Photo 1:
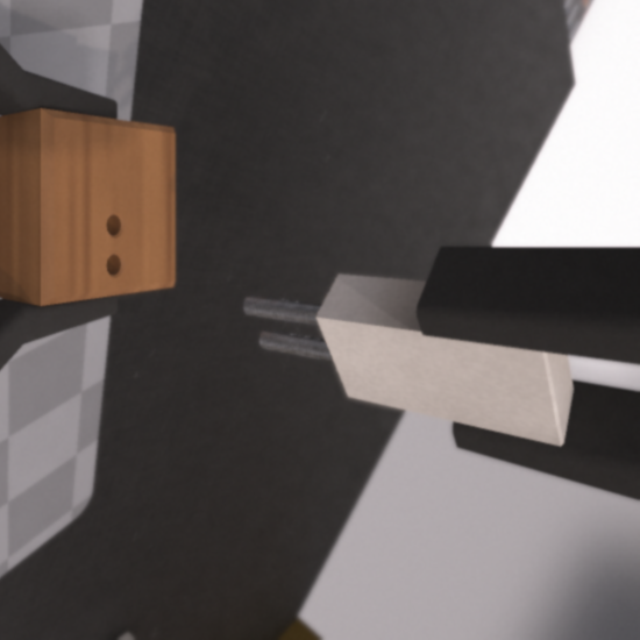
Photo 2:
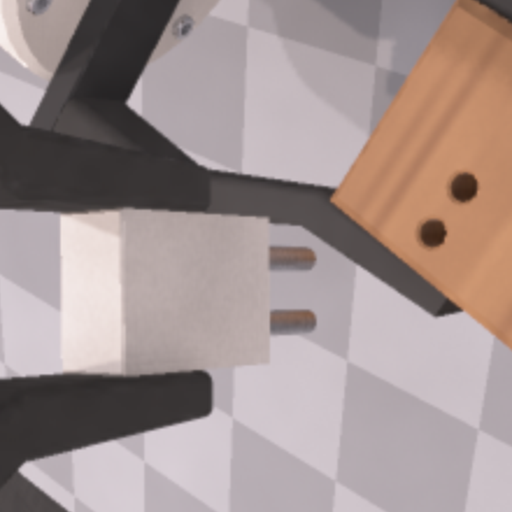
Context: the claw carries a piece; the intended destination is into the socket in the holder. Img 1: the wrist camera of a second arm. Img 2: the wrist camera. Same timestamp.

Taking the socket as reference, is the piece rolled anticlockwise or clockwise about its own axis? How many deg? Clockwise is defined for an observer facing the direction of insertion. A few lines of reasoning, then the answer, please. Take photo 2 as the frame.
Across its leading end, its midline runs from [305, 247] to [306, 333]
Matched to the socket, that would run from [328, 255] to [284, 323]
So it's rolled about 38° anticlockwise
Final answer: anticlockwise, 38°
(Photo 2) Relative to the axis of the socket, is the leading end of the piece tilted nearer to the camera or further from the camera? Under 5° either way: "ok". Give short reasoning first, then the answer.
Leading end at [305, 290]
30 mm back along its center line: [154, 292]
If it were straight, that would be at [154, 292]
The difference has a component of 0.0 px further from the camera
At about 6.96 px/mm, that's 0.0 / 6.96 = 0.0 mm
Its back end leans asin(0.0 / 30) = 0° that way
Final answer: ok
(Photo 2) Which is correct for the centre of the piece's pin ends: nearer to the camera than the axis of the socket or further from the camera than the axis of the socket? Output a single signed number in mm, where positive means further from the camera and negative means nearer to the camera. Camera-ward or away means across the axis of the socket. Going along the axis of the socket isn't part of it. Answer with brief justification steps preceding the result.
Photo 2: leading end at [305, 290], socket at [447, 210]
Photo 1: leading end at [256, 322], socket at [115, 245]
Let g be the gap along the axis, d the offset away from photo 2's camera, and s the offset downward in photo 2
s ≈ 11.6 mm
In photo 2 it looks 16.1 mm out along the axis: 0.45 g + 0.89 d - 0.06 s = 16.1
In photo 1 it looks 24.4 mm out along the axis: 0.72 g - 0.54 d + 0.44 s = 24.4
Solving: g = 29.7 mm, d = 3.9 mm
Final answer: 3.9
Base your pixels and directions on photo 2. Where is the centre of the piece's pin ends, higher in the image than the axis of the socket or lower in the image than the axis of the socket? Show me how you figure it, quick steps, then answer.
Leading end at [305, 290], socket at [447, 210]
Gap along the axis ≈ 29.7 mm
Pushed straight in, it lands at [418, 289]
Its miss has a component of 79.8 px toward the bottom of the picture
Scale that way ≈ 6.9 px/mm
Offset = 79.8 / 6.9 = 11.6 mm
Final answer: lower
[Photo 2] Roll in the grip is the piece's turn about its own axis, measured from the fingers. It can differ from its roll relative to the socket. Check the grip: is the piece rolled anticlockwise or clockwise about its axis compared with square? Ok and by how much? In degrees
0°
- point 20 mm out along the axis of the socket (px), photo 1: [197, 250]
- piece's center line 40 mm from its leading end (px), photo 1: [559, 370]
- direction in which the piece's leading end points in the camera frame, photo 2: [0.68, -0.01, 0.74]
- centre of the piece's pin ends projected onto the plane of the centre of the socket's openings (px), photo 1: [126, 301]
